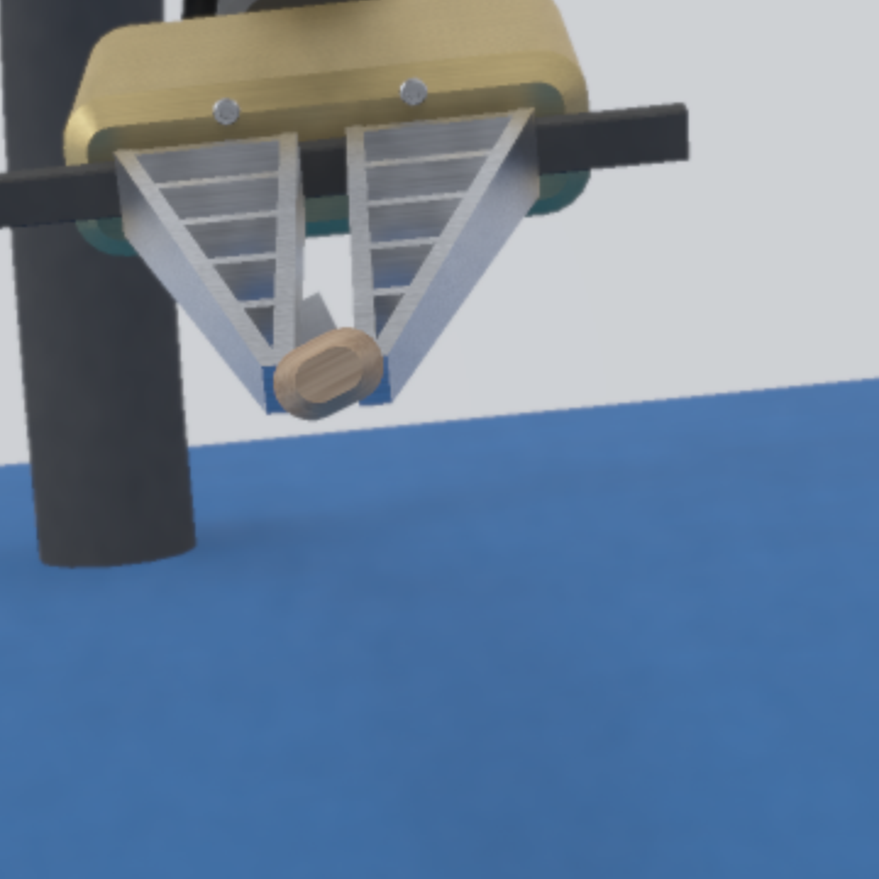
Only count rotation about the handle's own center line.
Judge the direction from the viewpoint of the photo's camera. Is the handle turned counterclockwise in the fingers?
yes
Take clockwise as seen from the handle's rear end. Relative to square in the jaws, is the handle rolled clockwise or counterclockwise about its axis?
clockwise
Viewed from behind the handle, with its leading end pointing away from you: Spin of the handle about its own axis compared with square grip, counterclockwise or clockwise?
clockwise
